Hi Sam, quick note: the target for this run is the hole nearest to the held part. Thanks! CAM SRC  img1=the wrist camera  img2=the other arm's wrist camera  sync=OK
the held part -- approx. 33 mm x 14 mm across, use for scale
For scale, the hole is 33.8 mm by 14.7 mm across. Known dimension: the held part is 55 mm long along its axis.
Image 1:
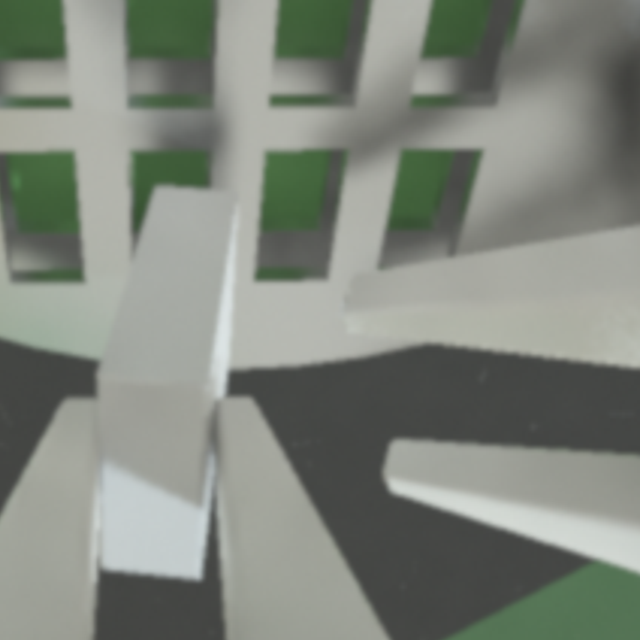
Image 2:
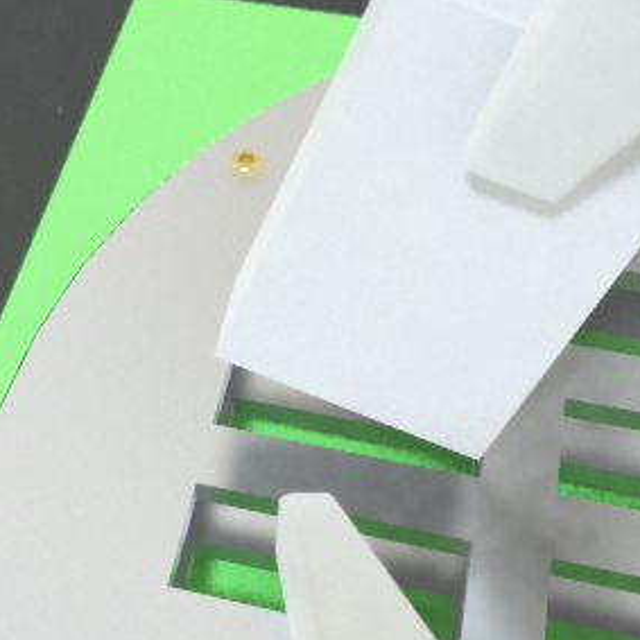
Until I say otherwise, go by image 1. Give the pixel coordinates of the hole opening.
(170, 220)
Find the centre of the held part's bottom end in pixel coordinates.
(194, 272)
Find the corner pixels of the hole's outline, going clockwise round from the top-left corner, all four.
(127, 150), (212, 149), (207, 282), (132, 282)
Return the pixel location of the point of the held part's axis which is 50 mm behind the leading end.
(155, 460)
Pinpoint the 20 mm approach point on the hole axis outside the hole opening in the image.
(171, 302)
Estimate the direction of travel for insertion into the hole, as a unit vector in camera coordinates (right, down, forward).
[-0.02, -0.70, 0.72]
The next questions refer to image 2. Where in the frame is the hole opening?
(353, 404)
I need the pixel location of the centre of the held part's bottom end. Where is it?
(352, 369)
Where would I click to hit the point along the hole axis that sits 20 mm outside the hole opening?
(367, 304)
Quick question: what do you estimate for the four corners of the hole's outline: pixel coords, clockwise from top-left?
(236, 336), (493, 384), (481, 478), (212, 424)
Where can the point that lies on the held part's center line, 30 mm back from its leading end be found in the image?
(460, 191)
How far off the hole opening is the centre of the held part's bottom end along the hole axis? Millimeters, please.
12 mm
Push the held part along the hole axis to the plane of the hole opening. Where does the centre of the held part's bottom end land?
(343, 428)
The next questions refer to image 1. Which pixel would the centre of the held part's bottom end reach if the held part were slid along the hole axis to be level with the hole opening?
(192, 222)
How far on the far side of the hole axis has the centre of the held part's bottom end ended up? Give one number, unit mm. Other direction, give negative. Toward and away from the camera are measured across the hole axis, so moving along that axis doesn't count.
1
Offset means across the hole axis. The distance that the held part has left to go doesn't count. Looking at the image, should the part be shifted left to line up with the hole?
Yes
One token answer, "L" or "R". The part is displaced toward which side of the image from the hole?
R
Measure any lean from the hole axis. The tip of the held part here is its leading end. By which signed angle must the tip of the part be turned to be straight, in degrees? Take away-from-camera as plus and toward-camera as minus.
-17°
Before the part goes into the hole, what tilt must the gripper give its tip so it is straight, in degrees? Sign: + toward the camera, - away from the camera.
+17°
